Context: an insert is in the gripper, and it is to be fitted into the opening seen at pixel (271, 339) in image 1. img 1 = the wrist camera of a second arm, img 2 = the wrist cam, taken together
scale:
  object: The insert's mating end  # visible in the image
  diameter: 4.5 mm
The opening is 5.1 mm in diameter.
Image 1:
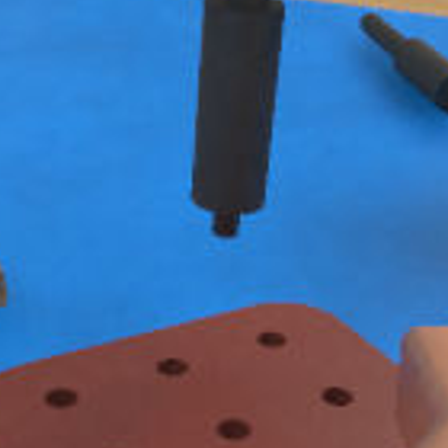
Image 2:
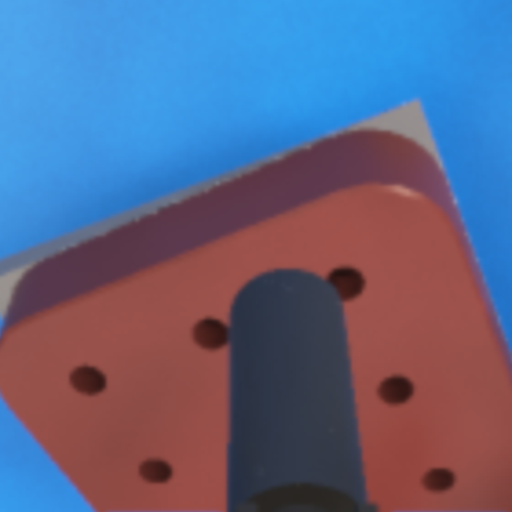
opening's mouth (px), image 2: (344, 283)
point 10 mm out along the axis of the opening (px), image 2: (348, 330)
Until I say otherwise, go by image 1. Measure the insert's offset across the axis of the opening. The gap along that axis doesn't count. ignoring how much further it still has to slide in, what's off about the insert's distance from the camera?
it's too far
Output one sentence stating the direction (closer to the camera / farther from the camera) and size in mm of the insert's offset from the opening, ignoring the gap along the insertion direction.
The insert is 8.2 mm farther from the camera.
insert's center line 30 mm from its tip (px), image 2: (295, 473)
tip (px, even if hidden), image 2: (285, 286)
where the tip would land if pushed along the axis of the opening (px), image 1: (220, 311)
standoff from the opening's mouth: 15.2 mm
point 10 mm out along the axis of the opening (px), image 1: (276, 287)
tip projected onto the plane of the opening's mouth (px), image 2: (285, 215)
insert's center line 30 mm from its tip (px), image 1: (240, 52)
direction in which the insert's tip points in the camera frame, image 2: [-0.02, -0.71, 0.70]
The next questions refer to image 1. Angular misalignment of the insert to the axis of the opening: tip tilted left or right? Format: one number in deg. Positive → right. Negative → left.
-2
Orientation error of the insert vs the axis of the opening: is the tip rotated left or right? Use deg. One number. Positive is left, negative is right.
2
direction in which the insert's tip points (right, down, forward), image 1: [-0.11, 0.84, 0.53]
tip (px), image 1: (225, 232)
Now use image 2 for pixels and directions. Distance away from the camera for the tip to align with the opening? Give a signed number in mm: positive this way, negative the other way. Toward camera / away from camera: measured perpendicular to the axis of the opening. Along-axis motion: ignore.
10.0
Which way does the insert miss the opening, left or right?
left
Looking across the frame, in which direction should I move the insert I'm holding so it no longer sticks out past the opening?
To the right.
